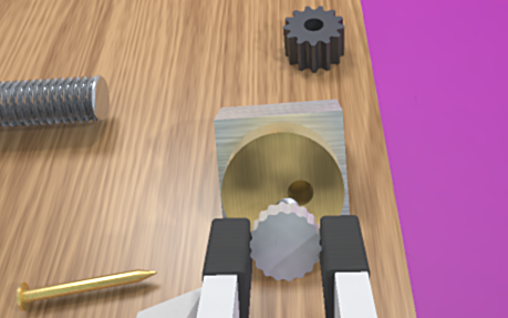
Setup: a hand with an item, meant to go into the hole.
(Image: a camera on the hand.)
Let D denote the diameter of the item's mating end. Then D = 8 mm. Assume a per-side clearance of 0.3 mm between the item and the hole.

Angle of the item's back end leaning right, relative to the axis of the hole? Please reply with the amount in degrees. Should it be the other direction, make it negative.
-1

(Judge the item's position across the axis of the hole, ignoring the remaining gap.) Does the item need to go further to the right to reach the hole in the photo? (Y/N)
Y

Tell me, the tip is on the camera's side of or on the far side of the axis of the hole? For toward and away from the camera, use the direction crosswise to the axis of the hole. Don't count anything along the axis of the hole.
far side

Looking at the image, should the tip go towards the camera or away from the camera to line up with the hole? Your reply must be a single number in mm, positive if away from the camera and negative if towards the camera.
-1.6

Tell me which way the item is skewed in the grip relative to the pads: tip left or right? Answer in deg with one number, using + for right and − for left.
1

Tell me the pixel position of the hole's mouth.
(300, 192)

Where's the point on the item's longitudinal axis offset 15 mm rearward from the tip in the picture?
(286, 228)

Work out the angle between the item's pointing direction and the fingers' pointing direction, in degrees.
13

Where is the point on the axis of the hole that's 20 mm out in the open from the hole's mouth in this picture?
(302, 214)

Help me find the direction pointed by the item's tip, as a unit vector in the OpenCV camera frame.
[0.03, -0.10, 0.99]

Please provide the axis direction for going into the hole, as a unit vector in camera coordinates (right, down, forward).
[0.00, -0.10, 0.99]

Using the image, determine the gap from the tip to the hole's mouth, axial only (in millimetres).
11.0

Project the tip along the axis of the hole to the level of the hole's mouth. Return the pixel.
(286, 198)
